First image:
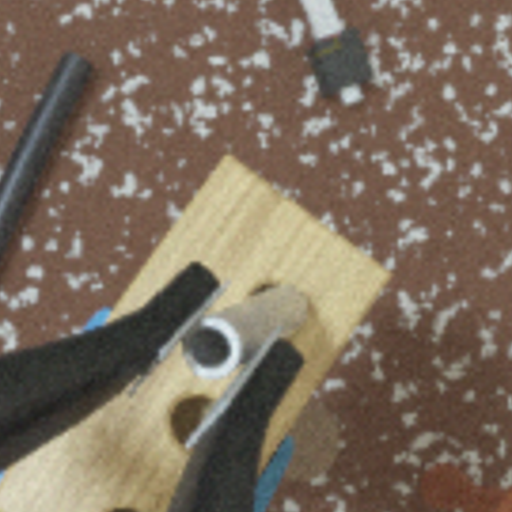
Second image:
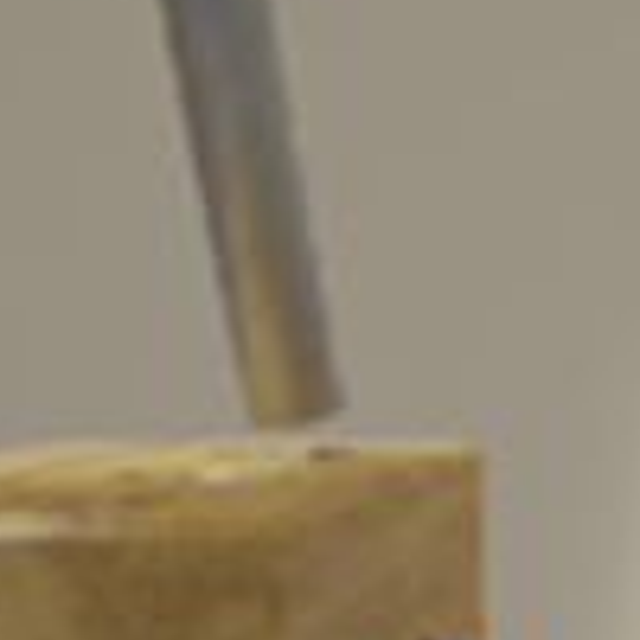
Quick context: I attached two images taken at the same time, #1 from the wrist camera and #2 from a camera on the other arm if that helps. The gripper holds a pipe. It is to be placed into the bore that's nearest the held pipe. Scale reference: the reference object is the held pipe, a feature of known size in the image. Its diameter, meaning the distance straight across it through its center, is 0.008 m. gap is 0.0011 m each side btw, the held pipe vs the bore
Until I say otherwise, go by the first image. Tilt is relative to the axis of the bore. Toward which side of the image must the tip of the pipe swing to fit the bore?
Left
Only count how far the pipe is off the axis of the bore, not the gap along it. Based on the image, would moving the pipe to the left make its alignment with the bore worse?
No
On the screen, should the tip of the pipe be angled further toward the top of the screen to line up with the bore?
No
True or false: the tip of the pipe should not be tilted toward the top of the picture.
True
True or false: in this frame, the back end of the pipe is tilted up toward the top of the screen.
False
